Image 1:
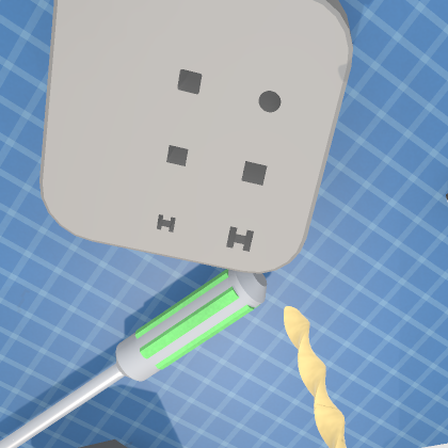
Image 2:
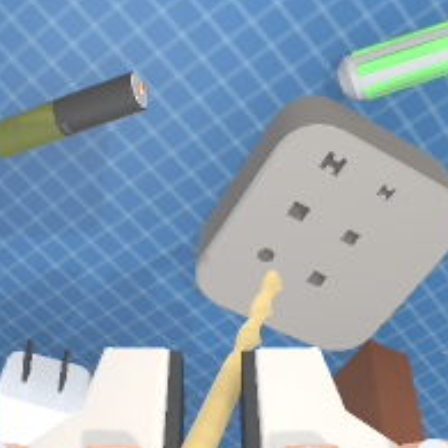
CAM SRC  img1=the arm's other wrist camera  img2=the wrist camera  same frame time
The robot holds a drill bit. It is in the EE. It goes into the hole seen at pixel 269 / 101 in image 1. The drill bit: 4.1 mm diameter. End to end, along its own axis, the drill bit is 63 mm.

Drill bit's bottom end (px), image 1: (293, 312)
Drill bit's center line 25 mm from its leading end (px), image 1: (332, 427)
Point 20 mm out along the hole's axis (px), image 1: (262, 132)
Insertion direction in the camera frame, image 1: [-0.06, -0.44, 0.89]
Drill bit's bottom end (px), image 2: (275, 278)
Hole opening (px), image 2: (266, 255)
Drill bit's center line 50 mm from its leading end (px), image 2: (203, 439)
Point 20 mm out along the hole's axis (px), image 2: (266, 304)
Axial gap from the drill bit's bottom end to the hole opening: 40.9 mm
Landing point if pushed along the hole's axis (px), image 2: (272, 173)
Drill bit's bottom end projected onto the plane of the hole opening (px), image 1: (300, 211)

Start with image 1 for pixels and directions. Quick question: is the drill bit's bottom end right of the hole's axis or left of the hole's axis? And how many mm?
Right, 9.4 mm

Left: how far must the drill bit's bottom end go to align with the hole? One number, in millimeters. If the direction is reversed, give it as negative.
9.4

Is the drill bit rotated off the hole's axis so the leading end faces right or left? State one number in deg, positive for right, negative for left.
-16

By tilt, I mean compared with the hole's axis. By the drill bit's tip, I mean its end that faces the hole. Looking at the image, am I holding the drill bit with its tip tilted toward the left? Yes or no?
Yes

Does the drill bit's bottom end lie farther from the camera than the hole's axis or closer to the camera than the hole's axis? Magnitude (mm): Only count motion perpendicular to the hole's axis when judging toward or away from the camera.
Farther, 23.2 mm

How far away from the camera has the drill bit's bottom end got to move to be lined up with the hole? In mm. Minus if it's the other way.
-23.2

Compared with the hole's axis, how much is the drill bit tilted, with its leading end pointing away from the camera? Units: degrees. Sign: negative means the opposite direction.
-7

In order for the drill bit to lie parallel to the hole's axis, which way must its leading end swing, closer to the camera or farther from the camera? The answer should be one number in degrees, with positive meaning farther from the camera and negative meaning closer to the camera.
7

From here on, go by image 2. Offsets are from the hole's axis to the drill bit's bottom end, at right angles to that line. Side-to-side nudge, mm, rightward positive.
-2.1 mm
